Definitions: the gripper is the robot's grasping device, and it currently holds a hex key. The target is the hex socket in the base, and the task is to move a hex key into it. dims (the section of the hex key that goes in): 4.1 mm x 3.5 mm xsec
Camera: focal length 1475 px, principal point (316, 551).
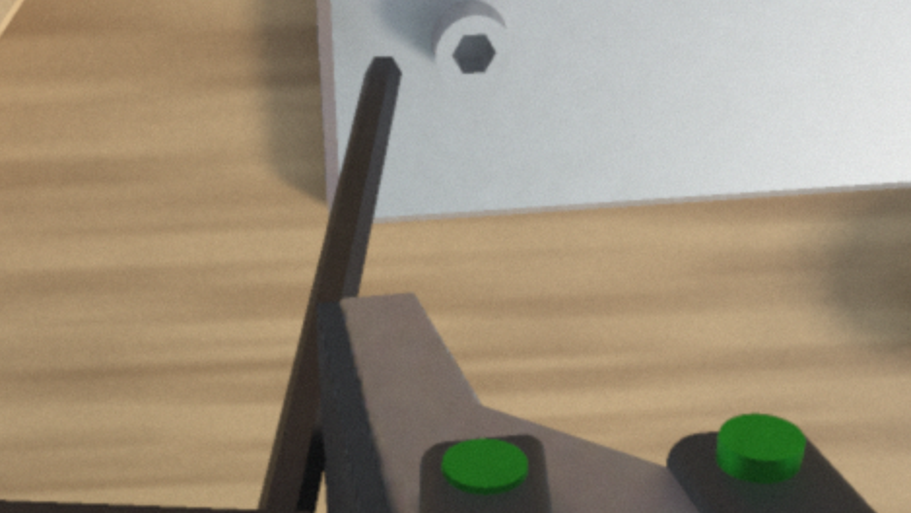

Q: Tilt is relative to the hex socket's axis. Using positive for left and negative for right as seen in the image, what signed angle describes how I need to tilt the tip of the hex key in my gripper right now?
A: 9°
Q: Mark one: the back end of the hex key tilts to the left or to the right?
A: left
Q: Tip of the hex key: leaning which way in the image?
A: Right
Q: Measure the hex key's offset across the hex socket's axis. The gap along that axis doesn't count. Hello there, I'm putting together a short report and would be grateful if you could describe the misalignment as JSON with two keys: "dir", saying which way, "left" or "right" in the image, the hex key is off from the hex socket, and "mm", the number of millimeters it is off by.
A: {"dir": "left", "mm": 9.9}
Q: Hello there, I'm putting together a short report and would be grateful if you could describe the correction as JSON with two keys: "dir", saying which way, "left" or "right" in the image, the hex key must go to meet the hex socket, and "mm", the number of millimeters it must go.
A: {"dir": "right", "mm": 9.9}
